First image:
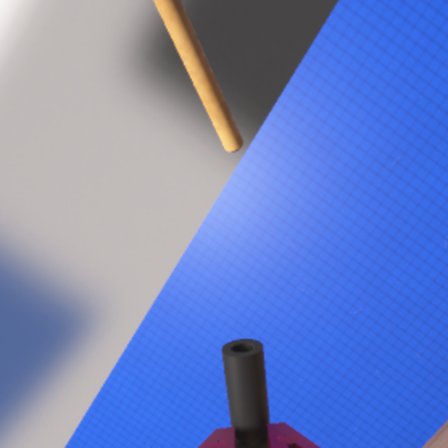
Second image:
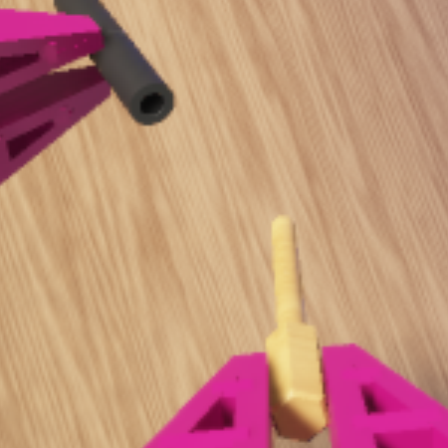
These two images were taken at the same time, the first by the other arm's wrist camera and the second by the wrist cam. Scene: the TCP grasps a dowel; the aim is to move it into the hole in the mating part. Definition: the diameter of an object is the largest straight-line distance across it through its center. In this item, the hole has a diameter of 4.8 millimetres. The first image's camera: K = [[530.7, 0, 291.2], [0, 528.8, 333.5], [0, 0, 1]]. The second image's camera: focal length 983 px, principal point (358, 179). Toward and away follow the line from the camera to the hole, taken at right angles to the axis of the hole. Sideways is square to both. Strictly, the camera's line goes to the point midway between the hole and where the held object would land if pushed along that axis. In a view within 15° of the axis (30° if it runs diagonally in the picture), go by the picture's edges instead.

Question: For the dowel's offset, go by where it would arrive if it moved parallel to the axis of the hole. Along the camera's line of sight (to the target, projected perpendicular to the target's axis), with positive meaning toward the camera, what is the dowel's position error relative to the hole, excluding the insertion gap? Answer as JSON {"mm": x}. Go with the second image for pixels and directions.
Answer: {"mm": -5.7}
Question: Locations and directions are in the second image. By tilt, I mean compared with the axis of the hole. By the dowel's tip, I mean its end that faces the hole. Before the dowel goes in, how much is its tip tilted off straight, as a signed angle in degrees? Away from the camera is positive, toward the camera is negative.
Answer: +28°
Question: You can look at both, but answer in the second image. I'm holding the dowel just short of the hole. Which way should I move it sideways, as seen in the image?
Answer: Left.
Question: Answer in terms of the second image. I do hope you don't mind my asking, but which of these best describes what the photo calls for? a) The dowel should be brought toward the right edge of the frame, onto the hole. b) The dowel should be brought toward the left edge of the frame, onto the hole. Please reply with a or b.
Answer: b
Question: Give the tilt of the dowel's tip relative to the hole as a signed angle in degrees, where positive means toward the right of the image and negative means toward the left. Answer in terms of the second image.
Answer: +13°
